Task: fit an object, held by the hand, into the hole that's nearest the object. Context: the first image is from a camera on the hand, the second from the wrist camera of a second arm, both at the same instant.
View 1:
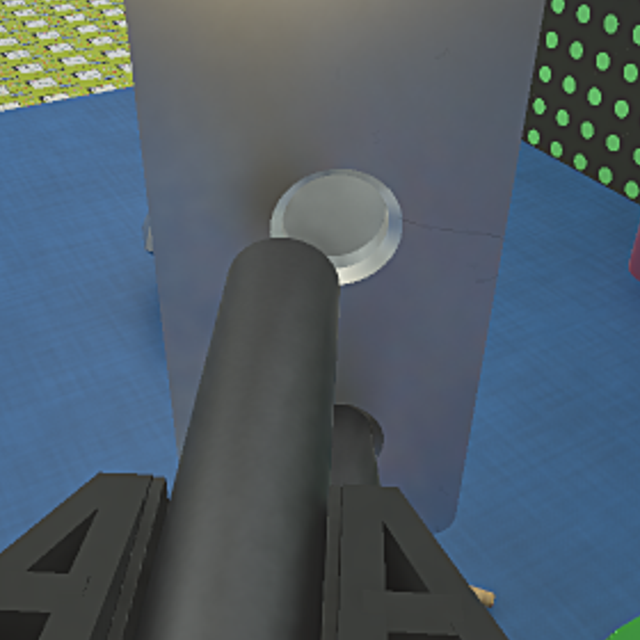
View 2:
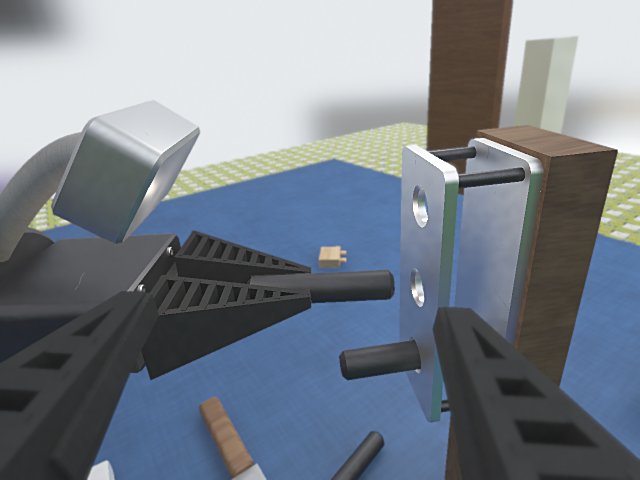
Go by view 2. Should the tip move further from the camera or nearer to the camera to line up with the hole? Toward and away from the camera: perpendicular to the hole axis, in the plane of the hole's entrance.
nearer

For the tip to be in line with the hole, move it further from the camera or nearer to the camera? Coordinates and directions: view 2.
nearer

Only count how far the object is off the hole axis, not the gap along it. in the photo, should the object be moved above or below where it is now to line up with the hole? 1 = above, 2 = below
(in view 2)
2

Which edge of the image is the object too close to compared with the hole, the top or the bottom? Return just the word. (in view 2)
top

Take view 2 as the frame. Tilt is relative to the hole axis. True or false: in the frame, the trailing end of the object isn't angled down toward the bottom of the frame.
True

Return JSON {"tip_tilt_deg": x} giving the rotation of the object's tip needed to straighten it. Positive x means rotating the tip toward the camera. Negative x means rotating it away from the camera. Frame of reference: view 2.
{"tip_tilt_deg": -5}
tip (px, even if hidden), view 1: (284, 278)
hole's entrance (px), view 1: (336, 229)
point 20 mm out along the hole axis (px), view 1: (352, 321)
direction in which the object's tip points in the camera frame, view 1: [0.06, -0.59, 0.81]
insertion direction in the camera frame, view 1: [-0.06, -0.61, 0.79]
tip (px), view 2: (392, 284)
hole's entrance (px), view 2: (417, 287)
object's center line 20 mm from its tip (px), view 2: (349, 286)
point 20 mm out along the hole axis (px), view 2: (372, 293)
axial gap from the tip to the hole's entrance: 9 mm
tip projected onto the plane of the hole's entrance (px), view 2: (411, 281)
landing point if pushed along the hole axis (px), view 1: (281, 240)

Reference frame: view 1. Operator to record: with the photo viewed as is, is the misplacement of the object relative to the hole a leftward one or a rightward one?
Leftward

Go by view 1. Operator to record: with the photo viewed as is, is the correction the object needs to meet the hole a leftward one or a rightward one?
Rightward

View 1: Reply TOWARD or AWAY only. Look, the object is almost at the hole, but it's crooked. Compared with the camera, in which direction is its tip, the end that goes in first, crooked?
AWAY

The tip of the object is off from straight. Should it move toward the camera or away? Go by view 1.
toward
